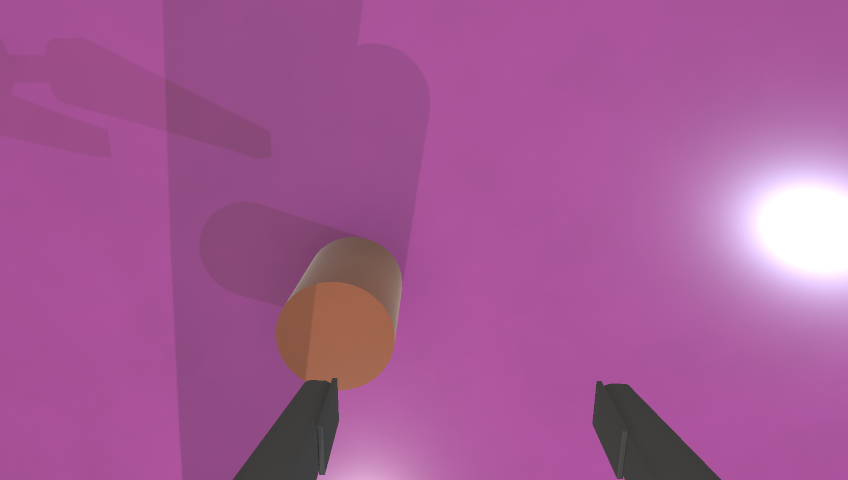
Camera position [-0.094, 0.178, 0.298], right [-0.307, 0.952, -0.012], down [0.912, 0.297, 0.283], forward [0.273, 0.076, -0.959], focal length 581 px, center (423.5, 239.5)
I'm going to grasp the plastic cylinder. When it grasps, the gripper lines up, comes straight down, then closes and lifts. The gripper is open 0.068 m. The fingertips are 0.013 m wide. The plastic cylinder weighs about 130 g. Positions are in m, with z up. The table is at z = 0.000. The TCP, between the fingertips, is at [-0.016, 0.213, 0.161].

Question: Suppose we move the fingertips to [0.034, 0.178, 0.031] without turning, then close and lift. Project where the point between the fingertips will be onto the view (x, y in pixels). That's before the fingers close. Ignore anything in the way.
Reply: [350, 323]

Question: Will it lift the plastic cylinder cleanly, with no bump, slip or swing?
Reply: Yes.

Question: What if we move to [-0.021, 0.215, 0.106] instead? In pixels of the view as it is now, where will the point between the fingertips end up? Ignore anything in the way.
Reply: [465, 306]

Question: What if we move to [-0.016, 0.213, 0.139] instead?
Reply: [461, 361]

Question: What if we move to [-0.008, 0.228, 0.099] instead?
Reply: [487, 339]

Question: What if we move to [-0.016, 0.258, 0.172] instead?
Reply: [635, 472]

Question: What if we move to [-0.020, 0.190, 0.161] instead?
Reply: [384, 363]

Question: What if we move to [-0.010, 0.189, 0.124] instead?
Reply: [383, 334]

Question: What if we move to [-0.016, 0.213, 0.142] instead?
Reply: [462, 364]

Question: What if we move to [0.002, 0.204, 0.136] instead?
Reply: [415, 399]
